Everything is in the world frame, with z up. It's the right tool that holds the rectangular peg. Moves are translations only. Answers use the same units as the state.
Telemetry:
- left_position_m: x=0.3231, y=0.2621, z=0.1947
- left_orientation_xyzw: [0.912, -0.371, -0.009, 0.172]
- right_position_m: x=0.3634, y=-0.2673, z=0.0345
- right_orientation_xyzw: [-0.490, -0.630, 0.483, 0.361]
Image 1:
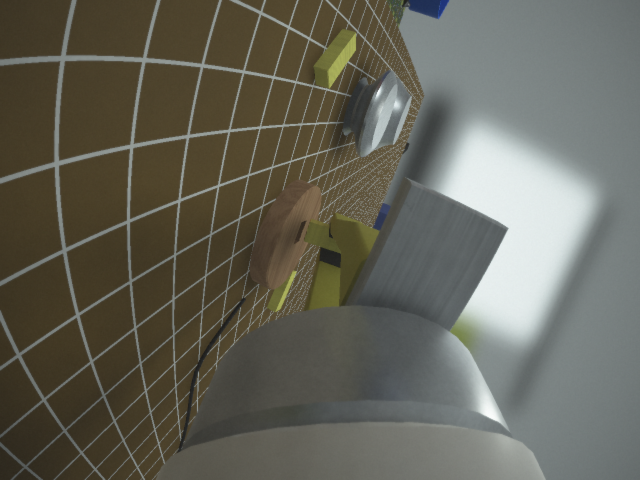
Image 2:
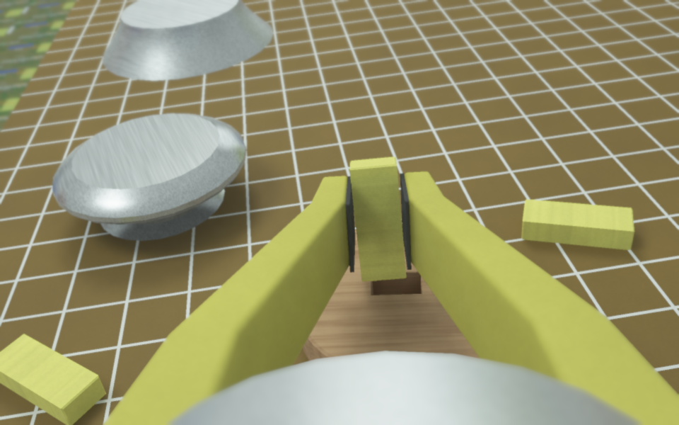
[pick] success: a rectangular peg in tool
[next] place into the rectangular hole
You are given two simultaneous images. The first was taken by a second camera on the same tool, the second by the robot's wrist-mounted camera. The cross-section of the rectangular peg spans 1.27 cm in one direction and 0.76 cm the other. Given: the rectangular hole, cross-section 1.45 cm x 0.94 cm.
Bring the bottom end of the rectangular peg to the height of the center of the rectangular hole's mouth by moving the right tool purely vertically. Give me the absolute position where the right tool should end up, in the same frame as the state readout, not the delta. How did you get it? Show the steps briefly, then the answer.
Now at x=0.3634, y=-0.2673, z=0.0345
Move by x=0.0000, y=0.0000, z=-0.0036
x: 0.3634 + 0.0000 = 0.3634
y: -0.2673 + 0.0000 = -0.2673
z: 0.0345 - 0.0036 = 0.0309
So: x=0.3634, y=-0.2673, z=0.0309
